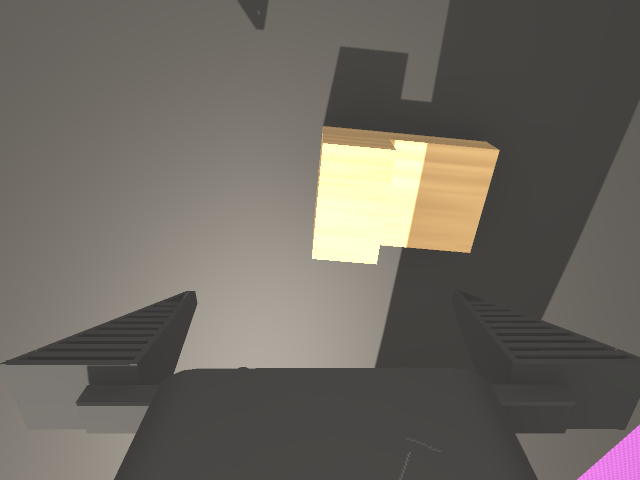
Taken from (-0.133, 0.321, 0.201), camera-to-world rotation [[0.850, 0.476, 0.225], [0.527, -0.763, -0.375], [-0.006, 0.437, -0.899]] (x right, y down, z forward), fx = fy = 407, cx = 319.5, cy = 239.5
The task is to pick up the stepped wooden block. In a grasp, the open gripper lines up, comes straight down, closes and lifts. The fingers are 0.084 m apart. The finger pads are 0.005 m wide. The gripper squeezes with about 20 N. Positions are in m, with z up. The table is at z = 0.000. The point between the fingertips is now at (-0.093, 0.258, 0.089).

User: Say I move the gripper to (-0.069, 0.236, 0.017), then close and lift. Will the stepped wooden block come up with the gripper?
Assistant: No.

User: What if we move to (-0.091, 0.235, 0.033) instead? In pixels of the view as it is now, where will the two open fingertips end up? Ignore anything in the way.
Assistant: (212, 266) and (389, 265)

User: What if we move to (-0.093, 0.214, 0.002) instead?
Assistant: (207, 265) and (357, 264)
